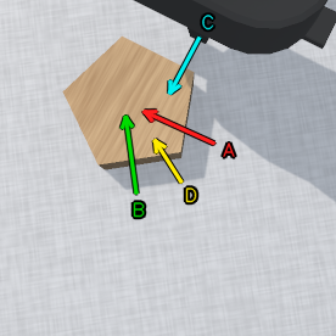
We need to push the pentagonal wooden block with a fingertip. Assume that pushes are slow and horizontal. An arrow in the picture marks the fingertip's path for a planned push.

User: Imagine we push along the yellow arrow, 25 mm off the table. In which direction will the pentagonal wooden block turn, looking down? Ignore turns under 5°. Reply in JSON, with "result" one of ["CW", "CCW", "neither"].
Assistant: {"result": "neither"}
